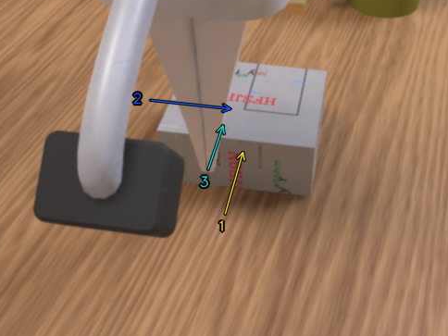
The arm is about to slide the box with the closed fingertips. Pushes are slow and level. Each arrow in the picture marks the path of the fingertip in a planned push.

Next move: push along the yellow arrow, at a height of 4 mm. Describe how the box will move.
It slides along with almost no turn.
